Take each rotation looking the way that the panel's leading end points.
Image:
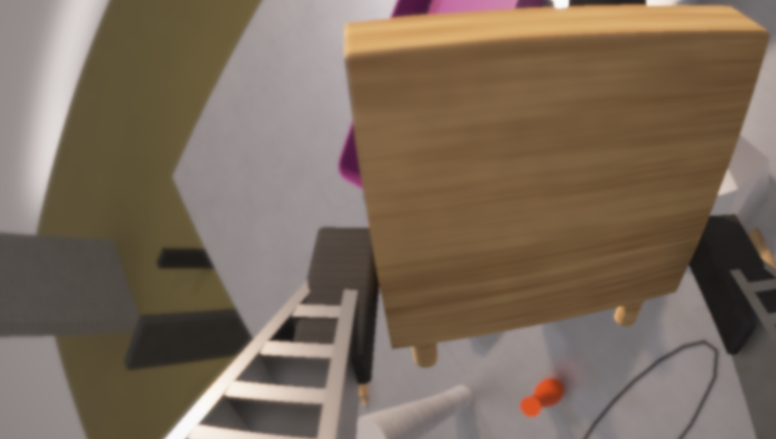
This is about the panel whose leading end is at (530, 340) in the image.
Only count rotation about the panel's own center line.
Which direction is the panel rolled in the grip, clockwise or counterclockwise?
counterclockwise
